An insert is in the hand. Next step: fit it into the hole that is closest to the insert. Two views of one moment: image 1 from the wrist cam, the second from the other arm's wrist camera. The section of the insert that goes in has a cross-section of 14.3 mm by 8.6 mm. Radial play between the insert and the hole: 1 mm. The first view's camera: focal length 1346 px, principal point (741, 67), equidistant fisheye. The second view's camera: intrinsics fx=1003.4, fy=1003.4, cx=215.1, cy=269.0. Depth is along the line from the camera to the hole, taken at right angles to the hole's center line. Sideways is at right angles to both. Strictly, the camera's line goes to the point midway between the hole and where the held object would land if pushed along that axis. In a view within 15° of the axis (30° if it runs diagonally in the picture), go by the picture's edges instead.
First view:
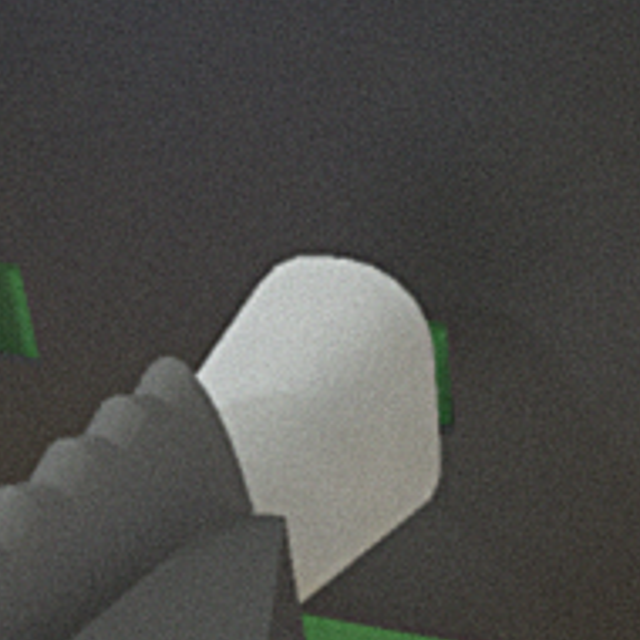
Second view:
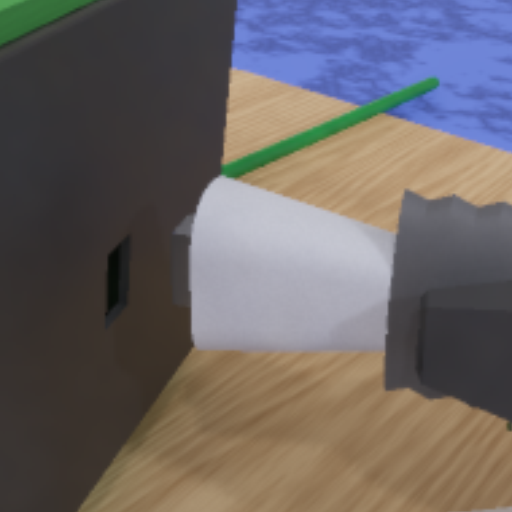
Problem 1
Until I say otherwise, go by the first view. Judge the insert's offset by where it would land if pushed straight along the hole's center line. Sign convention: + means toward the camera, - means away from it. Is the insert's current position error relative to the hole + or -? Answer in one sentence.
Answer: The error is +.
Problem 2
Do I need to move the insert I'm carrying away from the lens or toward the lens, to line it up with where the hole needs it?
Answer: I need to move it away from the lens.
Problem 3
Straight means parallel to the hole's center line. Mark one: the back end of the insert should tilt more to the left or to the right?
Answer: right
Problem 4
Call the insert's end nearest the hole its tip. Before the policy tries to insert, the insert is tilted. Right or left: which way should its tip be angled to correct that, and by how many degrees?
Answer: Left, 3 degrees
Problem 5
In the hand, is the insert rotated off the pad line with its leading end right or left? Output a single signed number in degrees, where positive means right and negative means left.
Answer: +8
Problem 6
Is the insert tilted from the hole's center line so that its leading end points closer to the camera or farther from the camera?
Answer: farther
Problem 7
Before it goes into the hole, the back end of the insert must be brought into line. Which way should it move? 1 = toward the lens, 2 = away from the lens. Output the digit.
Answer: 2
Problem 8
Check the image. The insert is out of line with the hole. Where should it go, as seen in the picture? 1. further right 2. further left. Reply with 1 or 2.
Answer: 1
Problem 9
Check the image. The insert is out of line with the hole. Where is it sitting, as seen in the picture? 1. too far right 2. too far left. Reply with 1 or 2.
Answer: 2
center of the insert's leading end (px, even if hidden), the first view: (367, 369)
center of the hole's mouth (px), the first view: (410, 375)
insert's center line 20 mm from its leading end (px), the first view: (291, 450)
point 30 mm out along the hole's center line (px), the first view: (315, 515)
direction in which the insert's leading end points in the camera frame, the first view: [0.15, -0.22, 0.96]
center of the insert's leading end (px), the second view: (179, 258)
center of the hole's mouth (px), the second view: (118, 280)
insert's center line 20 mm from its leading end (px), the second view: (285, 276)
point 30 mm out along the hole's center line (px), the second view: (269, 319)
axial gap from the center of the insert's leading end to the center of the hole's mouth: 12.0 mm
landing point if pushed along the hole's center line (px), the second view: (119, 244)
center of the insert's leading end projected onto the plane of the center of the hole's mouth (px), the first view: (404, 319)
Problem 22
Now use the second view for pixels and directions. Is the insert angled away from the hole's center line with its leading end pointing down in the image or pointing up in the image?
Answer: down
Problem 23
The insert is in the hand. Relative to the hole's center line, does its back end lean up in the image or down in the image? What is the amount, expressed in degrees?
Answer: 4° up
